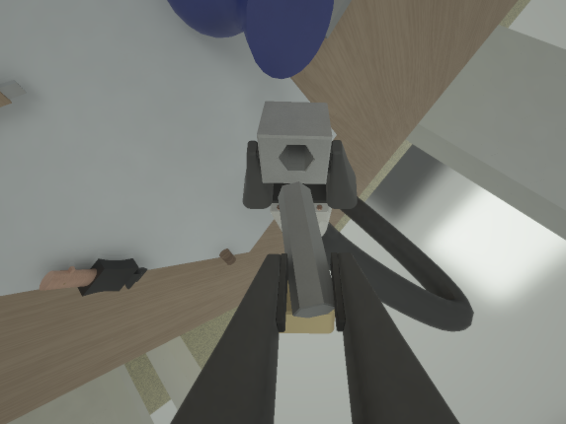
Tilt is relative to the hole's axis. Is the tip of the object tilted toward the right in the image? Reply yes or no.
no
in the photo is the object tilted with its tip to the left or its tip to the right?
left
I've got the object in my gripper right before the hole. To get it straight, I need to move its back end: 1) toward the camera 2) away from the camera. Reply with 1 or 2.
1
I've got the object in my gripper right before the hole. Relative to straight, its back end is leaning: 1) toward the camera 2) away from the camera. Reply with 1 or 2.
2
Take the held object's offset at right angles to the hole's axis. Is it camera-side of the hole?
No.
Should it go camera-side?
Yes.
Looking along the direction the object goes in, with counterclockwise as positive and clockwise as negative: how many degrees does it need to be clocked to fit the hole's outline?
-13°
